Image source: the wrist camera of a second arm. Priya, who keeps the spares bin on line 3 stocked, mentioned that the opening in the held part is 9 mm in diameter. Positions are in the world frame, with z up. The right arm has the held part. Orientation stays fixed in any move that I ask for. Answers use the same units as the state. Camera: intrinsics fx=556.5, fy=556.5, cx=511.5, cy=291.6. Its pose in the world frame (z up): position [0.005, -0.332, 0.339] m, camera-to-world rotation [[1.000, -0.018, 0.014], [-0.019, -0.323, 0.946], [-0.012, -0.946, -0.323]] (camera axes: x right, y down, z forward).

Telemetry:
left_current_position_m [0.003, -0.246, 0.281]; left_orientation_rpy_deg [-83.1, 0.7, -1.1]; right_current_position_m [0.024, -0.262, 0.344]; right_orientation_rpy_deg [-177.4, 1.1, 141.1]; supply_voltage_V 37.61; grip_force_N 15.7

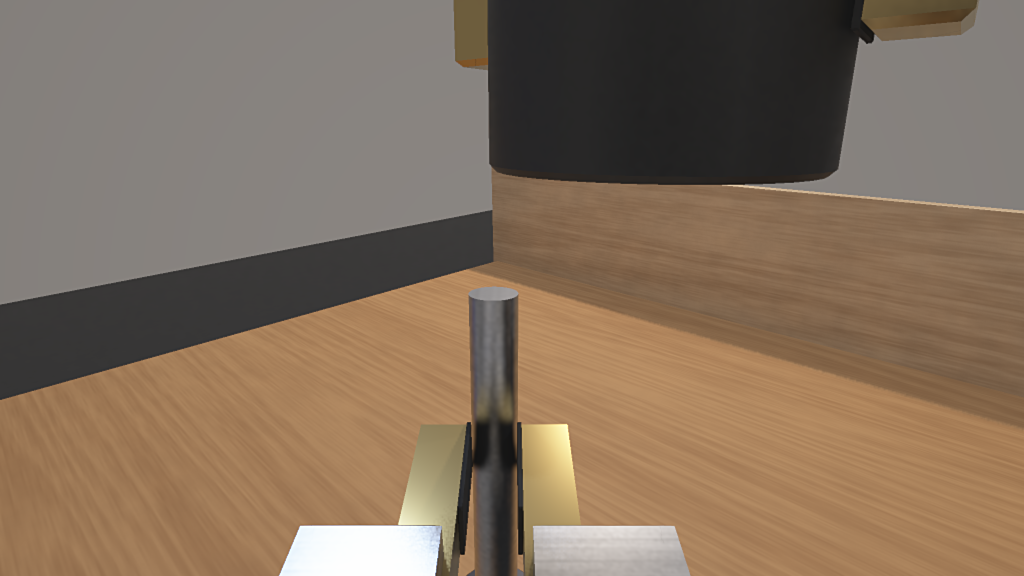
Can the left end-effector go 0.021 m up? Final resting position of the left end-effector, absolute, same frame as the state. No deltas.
[0.003, -0.246, 0.302]

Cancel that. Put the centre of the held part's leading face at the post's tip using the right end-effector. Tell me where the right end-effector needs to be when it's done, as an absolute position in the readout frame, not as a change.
[0.004, -0.243, 0.322]
